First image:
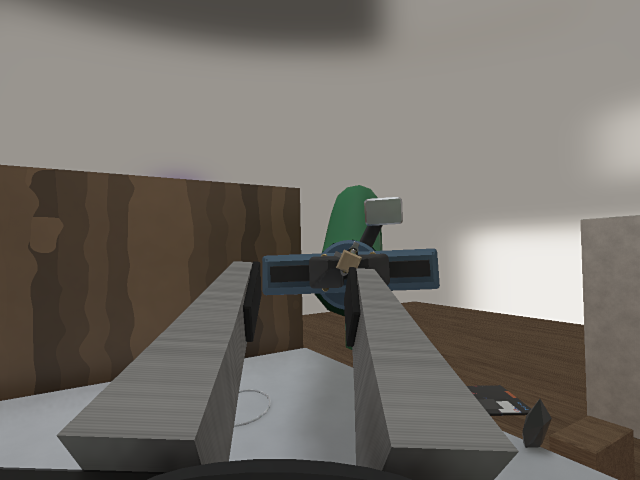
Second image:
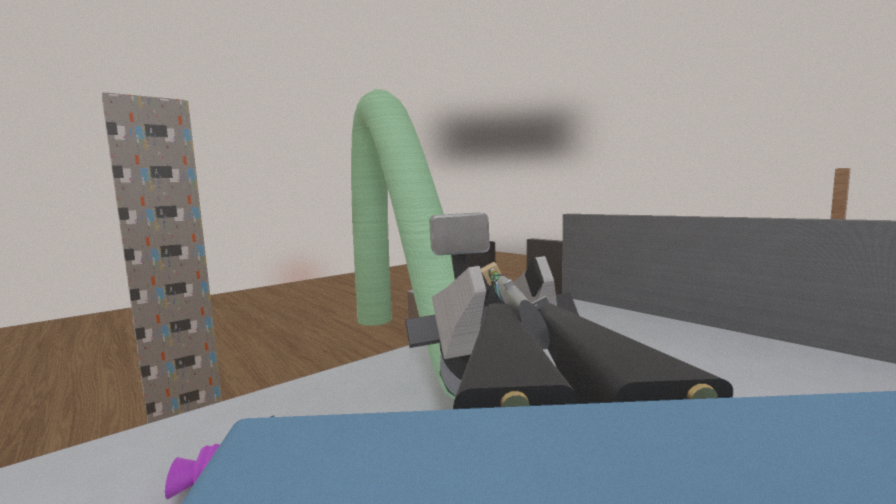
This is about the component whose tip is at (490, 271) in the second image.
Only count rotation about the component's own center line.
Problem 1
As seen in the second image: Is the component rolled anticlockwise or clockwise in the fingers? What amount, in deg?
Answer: anticlockwise, 26.3°

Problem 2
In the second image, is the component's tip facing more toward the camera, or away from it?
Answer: away

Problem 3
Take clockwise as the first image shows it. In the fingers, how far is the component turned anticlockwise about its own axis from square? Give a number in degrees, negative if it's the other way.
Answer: -26.3
